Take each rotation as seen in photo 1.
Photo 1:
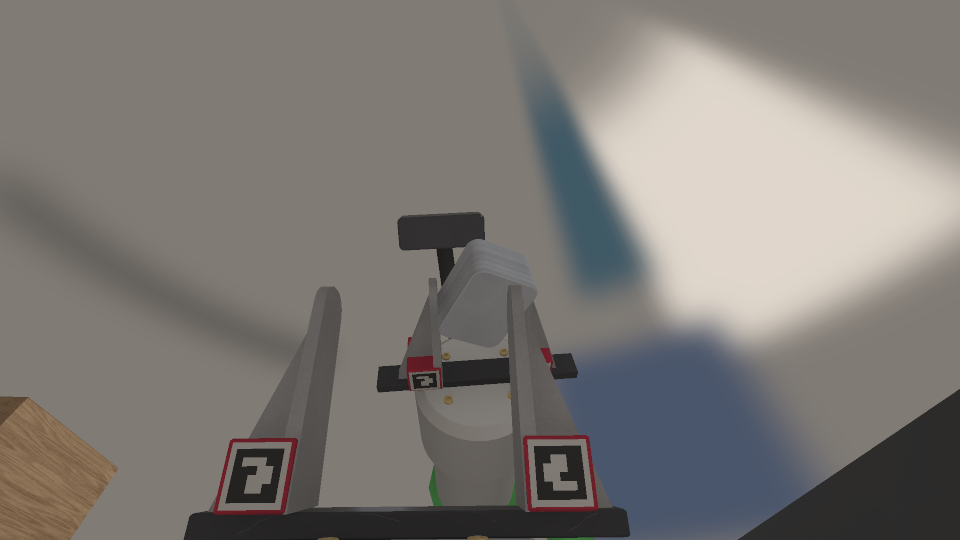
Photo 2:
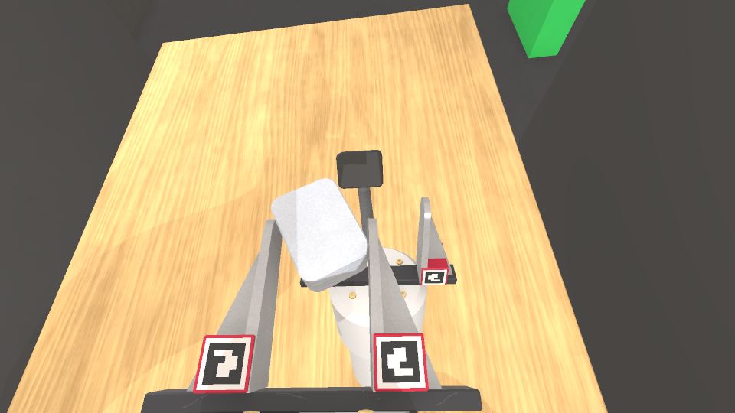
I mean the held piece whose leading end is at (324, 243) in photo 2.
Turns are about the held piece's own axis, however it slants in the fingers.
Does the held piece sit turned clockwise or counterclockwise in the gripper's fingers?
clockwise

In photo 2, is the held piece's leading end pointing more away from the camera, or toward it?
away
